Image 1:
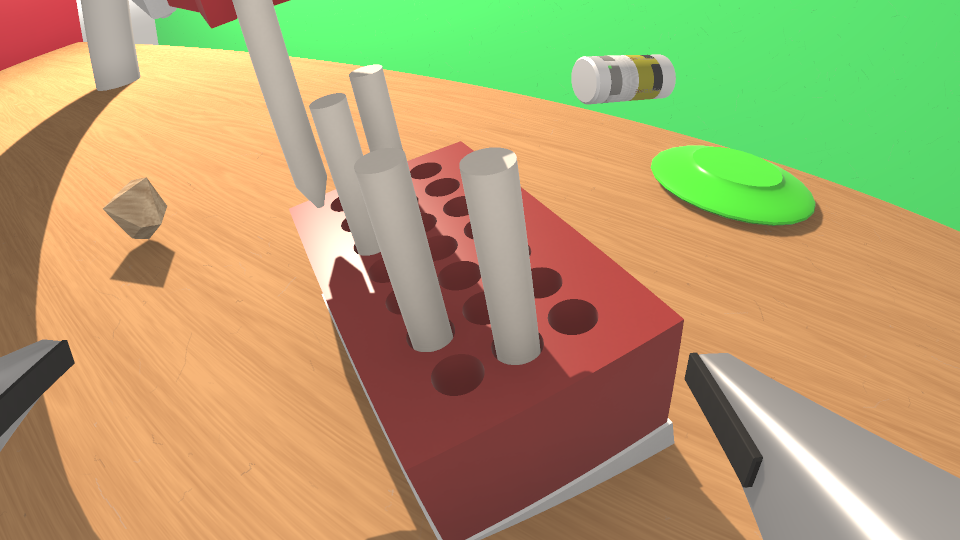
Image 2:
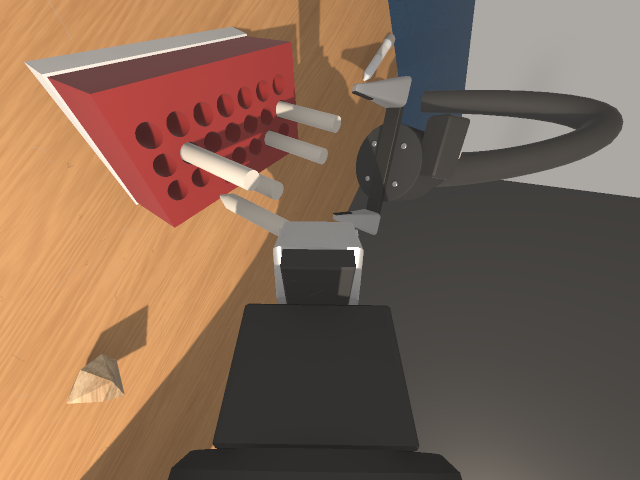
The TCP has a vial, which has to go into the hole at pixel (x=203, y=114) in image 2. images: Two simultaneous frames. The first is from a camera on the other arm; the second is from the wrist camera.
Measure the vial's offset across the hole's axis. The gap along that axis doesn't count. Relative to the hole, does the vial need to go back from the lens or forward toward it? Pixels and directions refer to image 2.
Forward toward the lens, 18.7 mm.
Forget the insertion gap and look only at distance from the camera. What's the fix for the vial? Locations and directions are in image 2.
Move it toward the camera.
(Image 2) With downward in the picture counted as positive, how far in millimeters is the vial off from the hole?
+38.0 mm
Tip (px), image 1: x=320, y=205
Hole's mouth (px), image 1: x=461, y=206
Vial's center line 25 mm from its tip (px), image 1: x=294, y=133
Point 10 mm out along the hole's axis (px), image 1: x=456, y=178
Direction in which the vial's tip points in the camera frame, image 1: [0.15, 0.76, 0.63]
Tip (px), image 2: x=221, y=196
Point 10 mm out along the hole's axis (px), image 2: x=216, y=118
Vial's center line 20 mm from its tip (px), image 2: x=244, y=208
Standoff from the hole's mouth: 11.4 mm
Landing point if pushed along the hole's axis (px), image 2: x=209, y=190
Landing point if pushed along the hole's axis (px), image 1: x=331, y=235
